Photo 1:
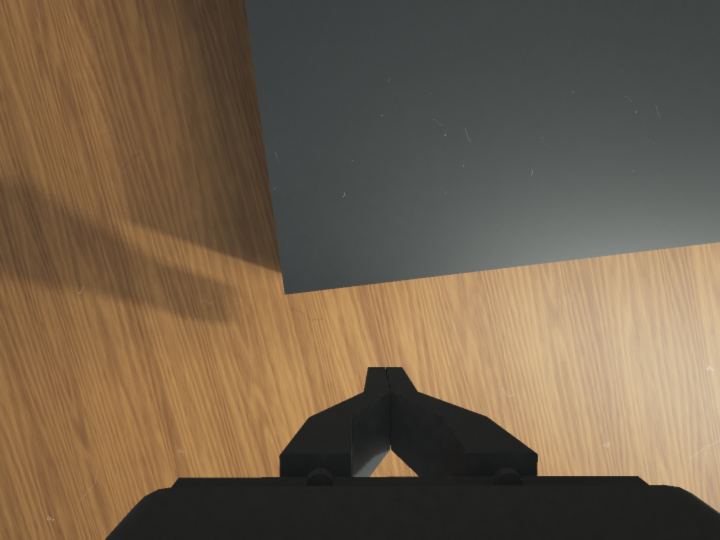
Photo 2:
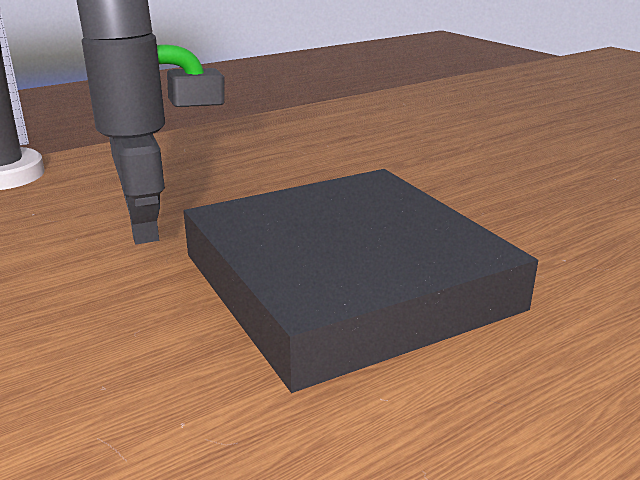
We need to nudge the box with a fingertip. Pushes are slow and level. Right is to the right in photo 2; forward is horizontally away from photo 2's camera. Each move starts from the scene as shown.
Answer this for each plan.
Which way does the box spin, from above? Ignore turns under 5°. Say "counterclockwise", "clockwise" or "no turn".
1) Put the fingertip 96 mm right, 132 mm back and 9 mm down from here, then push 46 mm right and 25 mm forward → counterclockwise
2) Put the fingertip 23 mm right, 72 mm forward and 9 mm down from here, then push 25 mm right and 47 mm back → counterclockwise
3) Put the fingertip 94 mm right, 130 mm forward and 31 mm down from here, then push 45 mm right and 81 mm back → no turn
